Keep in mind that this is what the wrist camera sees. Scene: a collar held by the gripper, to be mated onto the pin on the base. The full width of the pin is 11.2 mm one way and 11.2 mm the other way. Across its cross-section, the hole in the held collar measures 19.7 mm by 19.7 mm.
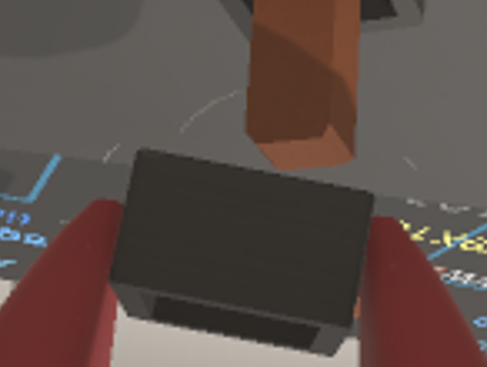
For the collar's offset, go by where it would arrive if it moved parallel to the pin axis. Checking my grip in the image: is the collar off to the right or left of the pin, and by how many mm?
Left, 5.2 mm

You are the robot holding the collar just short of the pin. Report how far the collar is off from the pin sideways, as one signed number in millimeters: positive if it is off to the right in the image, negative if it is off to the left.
-5.2 mm

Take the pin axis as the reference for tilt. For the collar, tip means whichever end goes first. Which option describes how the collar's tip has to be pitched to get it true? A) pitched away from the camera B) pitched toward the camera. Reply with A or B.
A

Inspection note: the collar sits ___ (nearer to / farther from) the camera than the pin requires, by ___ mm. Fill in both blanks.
Nearer to, 10.8 mm

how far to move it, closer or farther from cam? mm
farther, 10.8 mm

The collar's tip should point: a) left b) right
a

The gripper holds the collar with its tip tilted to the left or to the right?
The tip is tilted to the right.

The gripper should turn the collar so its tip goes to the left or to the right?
So the tip goes to the left.
